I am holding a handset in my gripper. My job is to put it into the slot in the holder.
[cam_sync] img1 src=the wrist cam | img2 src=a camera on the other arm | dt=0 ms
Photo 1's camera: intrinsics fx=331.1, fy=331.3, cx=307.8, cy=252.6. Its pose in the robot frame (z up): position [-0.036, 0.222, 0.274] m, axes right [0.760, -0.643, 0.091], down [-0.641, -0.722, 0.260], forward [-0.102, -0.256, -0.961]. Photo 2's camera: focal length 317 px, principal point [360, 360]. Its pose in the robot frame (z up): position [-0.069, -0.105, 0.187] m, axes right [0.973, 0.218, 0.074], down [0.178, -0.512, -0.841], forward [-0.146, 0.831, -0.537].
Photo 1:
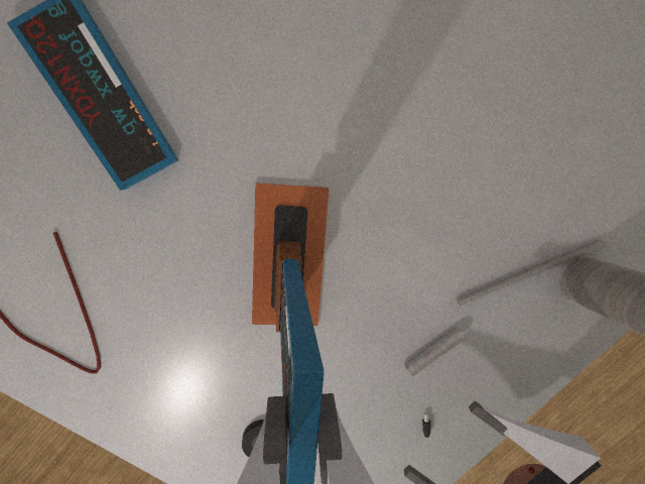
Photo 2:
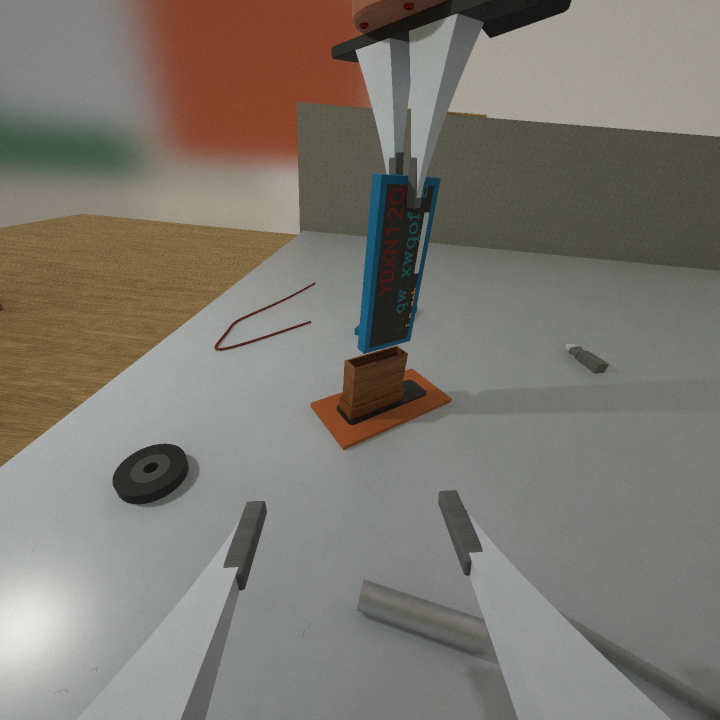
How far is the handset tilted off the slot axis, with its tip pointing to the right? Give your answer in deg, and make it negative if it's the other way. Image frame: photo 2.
0
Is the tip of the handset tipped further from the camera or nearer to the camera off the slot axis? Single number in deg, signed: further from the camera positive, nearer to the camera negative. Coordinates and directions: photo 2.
0
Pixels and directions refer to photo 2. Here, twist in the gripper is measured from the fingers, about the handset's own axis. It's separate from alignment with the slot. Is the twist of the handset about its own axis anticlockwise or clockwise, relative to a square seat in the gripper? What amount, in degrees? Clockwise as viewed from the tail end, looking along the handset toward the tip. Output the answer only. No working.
clockwise, 6 deg
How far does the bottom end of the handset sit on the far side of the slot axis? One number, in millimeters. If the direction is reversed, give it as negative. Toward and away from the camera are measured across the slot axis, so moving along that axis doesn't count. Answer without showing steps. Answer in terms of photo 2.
5.7
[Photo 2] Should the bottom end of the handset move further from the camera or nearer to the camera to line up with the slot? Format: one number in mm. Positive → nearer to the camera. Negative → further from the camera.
5.7
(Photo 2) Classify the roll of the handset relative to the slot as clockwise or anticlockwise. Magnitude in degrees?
0 deg
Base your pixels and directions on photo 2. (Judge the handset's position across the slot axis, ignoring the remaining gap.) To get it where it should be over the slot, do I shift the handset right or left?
left
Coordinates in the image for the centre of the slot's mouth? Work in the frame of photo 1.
[288, 297]
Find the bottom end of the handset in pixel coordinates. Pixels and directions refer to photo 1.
[288, 293]
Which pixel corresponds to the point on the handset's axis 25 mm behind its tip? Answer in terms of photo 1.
[290, 307]
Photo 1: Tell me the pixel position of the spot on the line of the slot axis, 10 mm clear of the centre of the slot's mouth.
[289, 303]
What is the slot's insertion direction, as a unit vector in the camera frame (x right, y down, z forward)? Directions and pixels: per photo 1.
[-0.09, -0.26, 0.96]
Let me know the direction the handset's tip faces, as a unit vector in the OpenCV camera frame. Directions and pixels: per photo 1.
[-0.10, -0.26, 0.96]
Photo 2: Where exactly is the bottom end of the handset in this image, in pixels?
[384, 345]
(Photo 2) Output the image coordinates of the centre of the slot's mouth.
[377, 356]
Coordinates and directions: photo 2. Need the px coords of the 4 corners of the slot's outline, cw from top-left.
[347, 360], [396, 346], [404, 352], [355, 367]
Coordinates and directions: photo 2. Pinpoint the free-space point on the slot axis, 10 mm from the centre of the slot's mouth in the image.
[378, 347]
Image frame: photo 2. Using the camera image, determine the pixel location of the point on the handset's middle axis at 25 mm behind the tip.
[388, 320]
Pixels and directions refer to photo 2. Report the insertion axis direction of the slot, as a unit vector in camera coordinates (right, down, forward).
[-0.07, 0.84, 0.54]
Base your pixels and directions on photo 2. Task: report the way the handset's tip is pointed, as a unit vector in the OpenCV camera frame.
[-0.08, 0.84, 0.54]
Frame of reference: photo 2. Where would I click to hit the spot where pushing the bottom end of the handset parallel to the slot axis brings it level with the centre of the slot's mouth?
[383, 354]
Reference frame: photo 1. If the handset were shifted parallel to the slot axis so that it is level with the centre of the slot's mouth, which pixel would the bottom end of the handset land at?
[288, 288]
